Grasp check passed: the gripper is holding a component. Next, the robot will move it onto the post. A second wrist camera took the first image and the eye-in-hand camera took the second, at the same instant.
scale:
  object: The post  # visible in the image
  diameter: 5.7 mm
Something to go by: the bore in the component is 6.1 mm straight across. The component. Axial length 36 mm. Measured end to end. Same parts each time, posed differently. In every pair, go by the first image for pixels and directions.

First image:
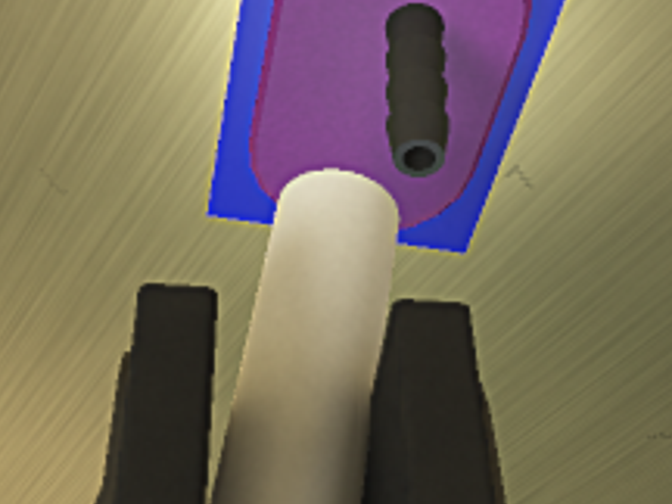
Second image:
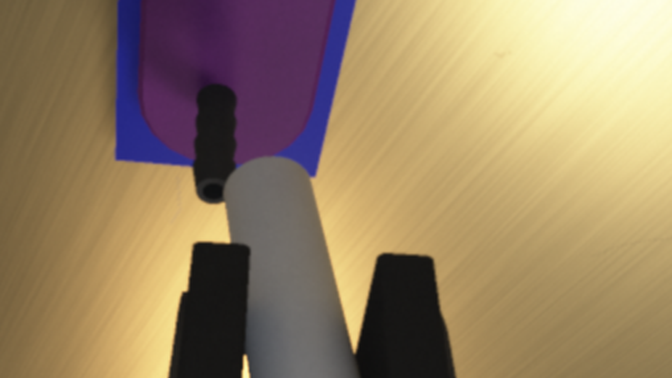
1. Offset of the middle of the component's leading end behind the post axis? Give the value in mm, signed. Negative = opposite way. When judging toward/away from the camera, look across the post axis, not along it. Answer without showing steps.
3
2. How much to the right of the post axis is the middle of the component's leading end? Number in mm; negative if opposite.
-7
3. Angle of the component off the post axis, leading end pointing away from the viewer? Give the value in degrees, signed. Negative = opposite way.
-1
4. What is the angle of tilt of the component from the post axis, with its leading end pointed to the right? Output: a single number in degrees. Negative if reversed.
6

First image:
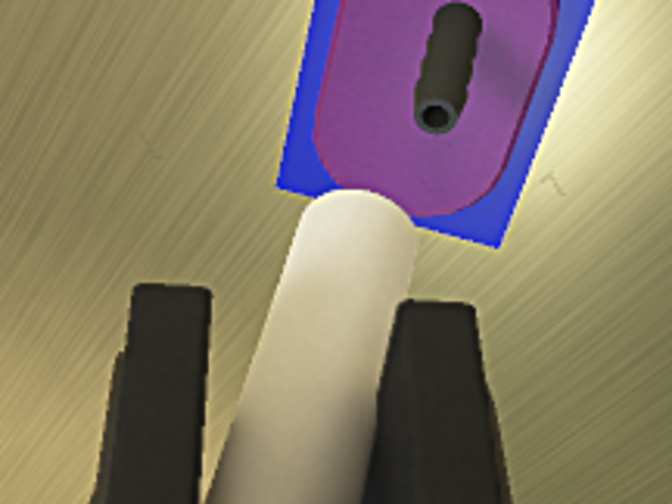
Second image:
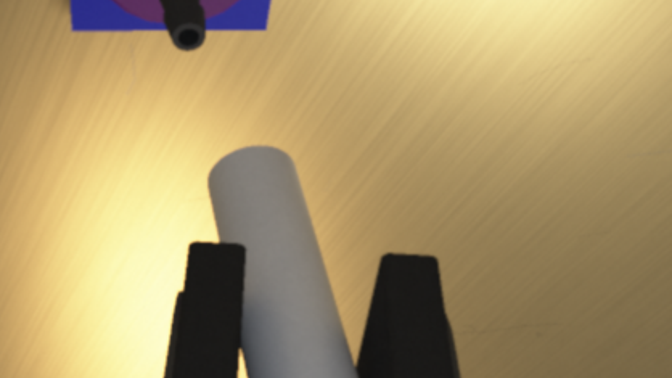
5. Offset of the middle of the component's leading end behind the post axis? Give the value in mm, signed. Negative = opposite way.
-2
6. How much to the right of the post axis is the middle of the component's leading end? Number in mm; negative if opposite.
-4
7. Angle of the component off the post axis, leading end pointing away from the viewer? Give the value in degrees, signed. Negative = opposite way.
0
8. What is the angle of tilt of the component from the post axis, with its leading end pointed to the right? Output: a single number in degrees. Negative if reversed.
0
